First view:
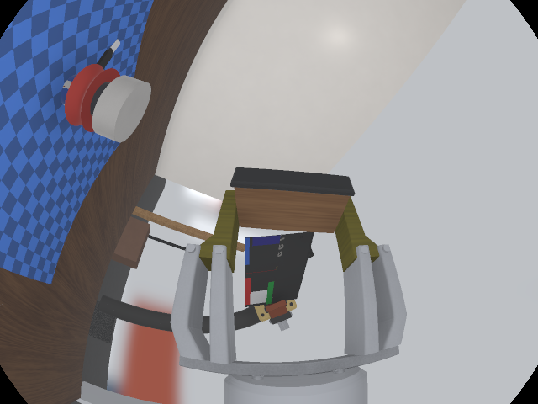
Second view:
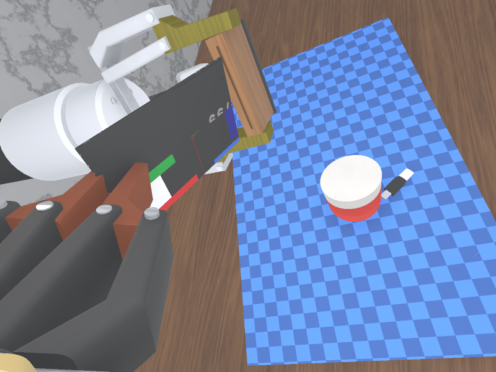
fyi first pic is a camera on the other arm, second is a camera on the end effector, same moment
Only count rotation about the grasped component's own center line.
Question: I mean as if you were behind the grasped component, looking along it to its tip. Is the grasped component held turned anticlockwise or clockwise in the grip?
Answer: anticlockwise
